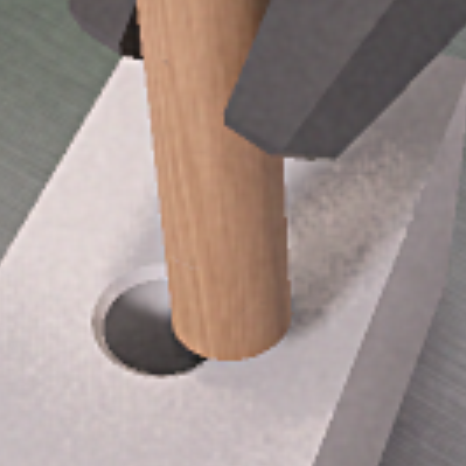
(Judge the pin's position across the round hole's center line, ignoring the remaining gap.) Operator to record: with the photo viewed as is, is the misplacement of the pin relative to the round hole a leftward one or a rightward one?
Rightward
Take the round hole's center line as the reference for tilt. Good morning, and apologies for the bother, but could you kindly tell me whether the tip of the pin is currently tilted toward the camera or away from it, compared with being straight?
Toward
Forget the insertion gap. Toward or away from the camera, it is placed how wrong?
Too much toward the camera
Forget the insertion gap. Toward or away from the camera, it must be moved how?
Away from the camera
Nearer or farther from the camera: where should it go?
farther
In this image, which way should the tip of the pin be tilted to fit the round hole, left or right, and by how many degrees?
Left, 3.3 degrees
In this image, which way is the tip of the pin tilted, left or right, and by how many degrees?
Right, 3.3 degrees
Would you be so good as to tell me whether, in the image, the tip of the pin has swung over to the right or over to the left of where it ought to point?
It has swung 3.3° over to the right.
